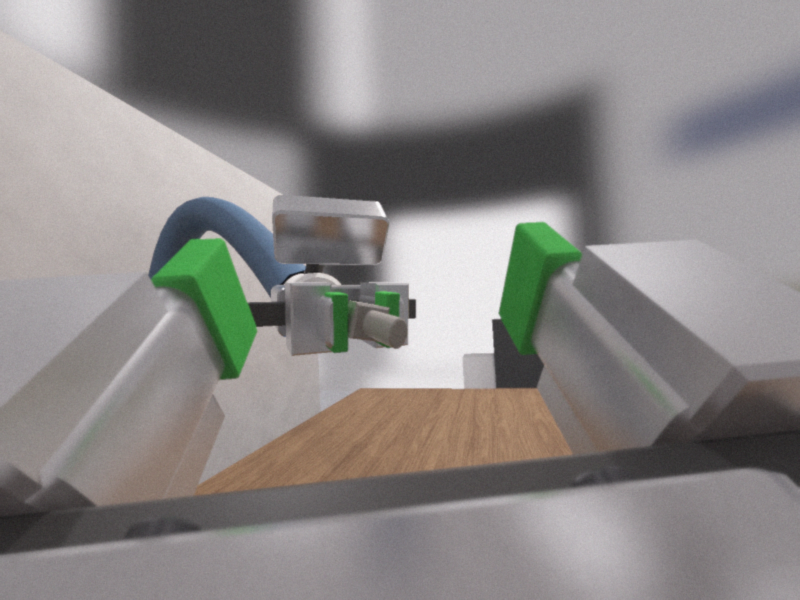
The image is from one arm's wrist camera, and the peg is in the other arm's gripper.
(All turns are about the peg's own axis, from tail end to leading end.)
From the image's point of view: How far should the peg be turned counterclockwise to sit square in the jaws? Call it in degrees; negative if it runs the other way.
10.9
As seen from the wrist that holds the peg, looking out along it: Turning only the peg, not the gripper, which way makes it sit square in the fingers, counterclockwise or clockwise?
Clockwise
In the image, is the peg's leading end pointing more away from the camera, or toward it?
Toward
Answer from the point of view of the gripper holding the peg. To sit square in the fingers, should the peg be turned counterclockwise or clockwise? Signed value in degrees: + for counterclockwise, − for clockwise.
-10.9
